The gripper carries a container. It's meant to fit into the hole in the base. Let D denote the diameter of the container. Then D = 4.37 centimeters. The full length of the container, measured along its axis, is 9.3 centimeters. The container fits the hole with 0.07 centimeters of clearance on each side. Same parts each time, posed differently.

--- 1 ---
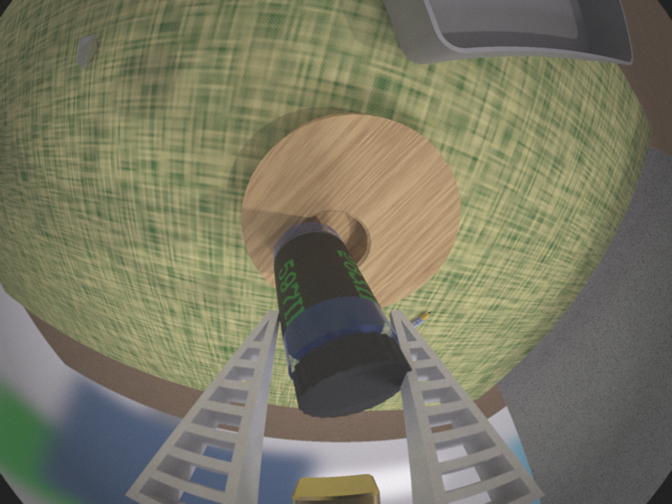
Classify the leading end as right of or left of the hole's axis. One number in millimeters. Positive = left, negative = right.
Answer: +14.7

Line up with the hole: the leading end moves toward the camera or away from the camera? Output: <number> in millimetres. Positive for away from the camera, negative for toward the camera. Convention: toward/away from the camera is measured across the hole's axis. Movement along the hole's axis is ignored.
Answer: -2.3

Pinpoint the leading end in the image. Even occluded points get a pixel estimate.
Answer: x=308, y=253

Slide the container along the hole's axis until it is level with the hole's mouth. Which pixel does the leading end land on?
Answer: x=308, y=249

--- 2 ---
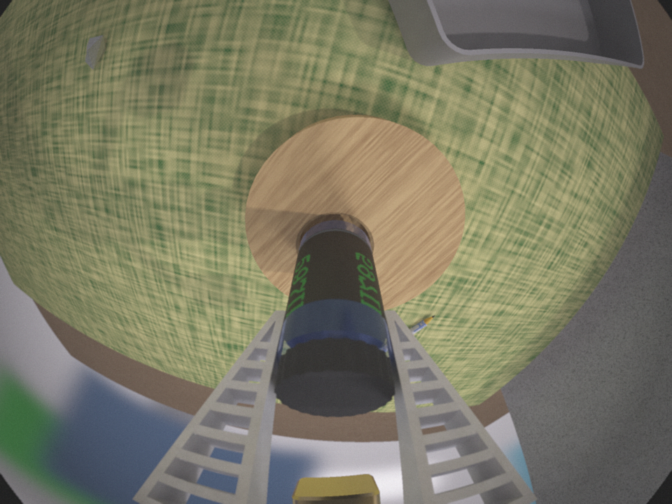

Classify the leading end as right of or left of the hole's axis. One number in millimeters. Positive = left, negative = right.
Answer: -0.2

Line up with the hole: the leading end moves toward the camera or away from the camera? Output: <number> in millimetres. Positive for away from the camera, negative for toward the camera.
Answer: 0.0

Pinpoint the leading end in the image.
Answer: x=335, y=250

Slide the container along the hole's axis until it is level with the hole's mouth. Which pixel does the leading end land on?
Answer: x=335, y=248

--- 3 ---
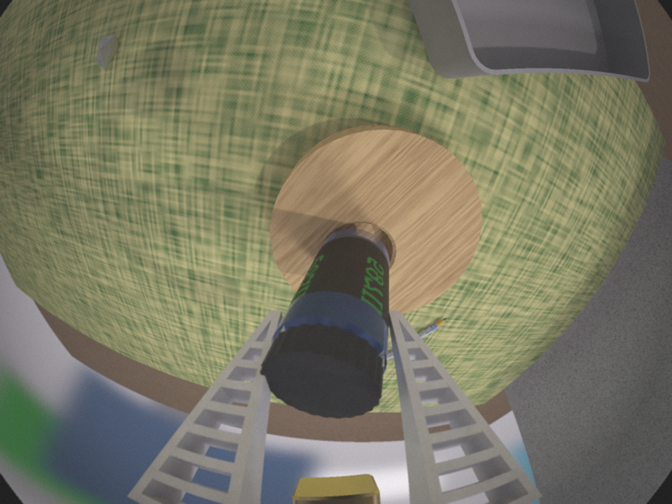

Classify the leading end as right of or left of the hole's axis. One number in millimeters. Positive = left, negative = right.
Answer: +3.3

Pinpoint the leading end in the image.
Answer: x=354, y=259

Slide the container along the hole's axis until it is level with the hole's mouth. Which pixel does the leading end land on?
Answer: x=353, y=255

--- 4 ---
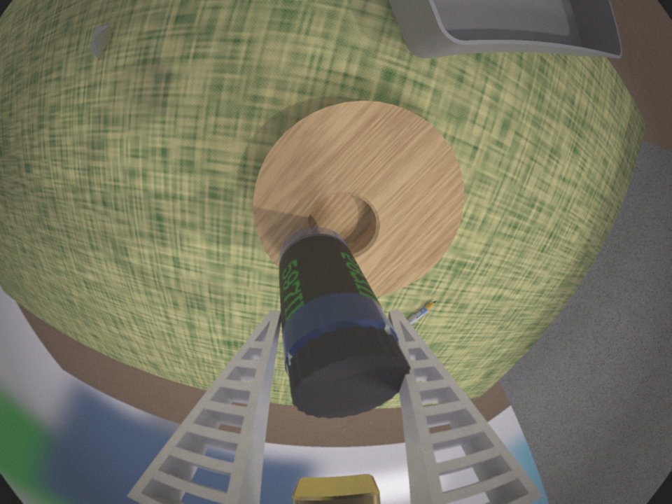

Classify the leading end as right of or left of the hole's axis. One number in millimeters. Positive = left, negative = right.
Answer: +19.0

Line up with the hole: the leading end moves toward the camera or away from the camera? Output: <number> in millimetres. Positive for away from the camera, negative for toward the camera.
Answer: -13.0

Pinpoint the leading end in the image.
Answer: x=313, y=258

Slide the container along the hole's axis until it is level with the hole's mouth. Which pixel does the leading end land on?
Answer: x=314, y=247

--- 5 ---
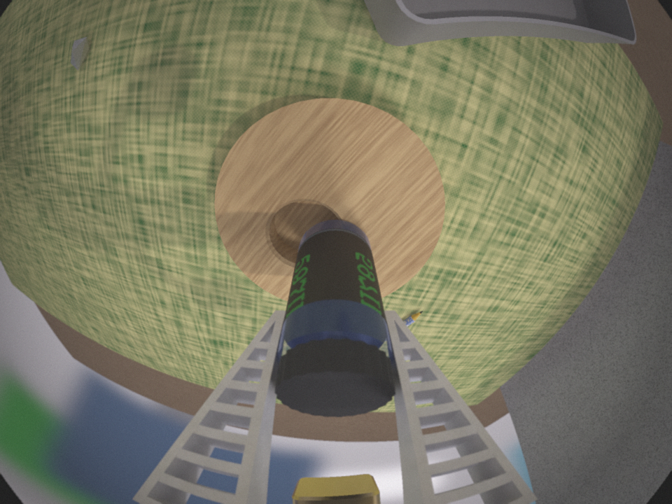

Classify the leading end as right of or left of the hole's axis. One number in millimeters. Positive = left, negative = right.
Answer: -18.5

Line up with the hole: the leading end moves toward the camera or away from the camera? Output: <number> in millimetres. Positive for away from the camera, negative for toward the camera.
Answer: -7.2

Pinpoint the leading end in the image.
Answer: x=334, y=250

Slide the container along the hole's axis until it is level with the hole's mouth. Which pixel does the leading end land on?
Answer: x=334, y=250

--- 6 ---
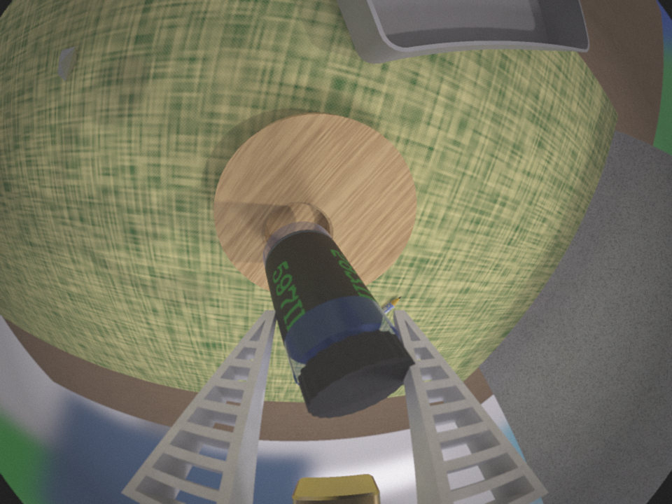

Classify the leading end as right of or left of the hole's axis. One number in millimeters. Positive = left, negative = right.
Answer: 0.0

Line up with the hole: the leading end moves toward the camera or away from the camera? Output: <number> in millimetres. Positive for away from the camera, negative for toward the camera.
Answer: -0.1

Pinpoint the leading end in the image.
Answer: x=298, y=252

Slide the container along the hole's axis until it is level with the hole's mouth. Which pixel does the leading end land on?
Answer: x=297, y=235

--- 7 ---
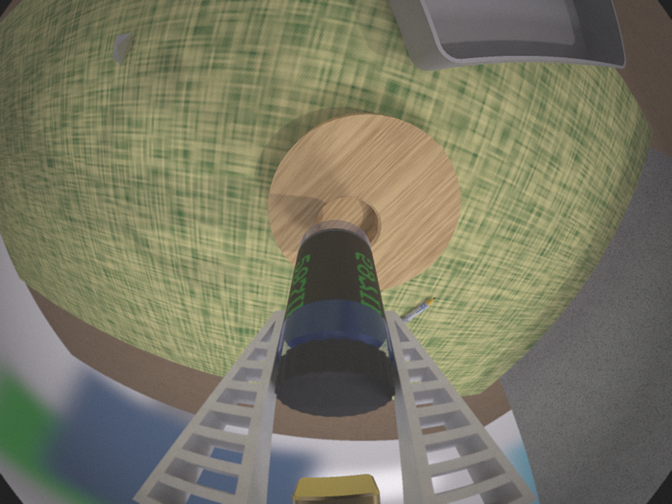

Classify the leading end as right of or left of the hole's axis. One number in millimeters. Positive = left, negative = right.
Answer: +8.7

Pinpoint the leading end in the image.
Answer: x=335, y=250

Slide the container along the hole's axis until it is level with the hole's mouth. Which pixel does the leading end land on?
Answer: x=335, y=228

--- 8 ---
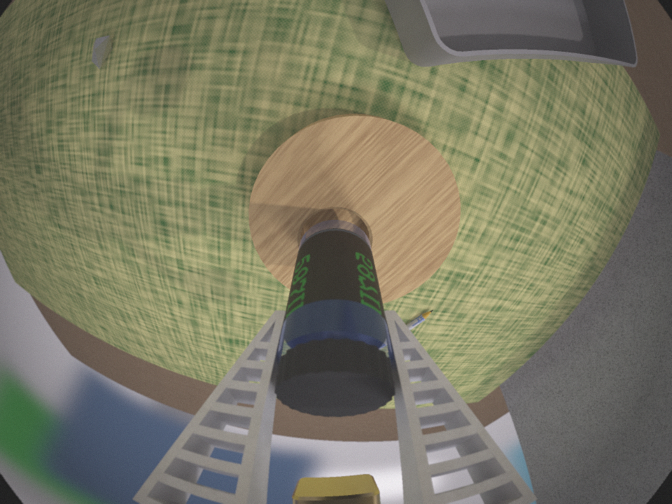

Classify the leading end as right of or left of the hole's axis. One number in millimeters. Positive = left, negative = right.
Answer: 0.0

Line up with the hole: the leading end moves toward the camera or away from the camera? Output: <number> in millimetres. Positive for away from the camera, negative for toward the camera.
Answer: 0.0

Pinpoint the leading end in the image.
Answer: x=335, y=250

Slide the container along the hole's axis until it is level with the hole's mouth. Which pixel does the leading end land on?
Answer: x=335, y=241
